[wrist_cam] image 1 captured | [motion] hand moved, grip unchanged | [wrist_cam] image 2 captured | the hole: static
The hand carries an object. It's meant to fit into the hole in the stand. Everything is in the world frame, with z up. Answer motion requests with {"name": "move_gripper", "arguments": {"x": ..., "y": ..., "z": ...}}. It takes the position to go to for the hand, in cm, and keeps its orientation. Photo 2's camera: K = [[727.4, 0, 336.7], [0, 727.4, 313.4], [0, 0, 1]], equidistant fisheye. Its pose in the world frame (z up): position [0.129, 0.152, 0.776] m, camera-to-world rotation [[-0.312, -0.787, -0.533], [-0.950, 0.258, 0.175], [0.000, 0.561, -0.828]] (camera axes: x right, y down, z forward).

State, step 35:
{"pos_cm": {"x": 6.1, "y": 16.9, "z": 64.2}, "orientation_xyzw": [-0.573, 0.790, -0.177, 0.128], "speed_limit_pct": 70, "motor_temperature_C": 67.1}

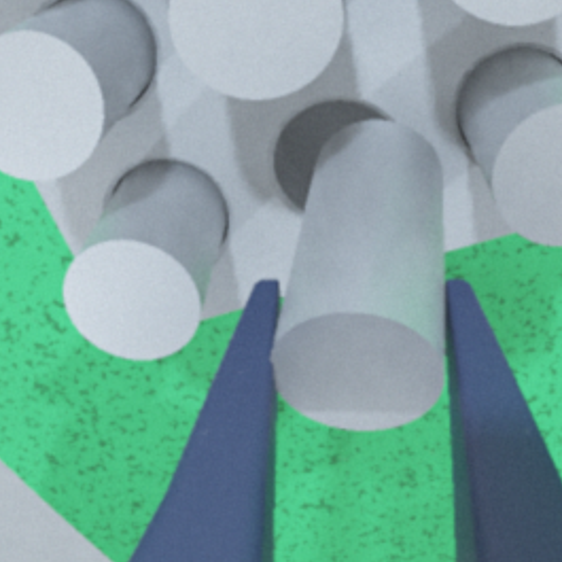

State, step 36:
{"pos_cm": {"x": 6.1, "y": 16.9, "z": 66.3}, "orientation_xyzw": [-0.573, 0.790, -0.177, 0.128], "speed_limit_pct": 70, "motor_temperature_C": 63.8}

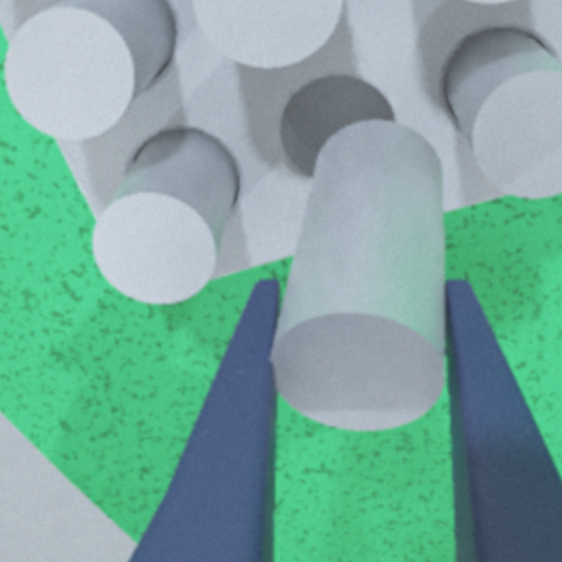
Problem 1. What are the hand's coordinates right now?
{"x": 6.1, "y": 16.9, "z": 66.3}
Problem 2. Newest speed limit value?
70%
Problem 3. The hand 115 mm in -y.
{"name": "move_gripper", "arguments": {"x": 6.1, "y": 5.4, "z": 66.3}}
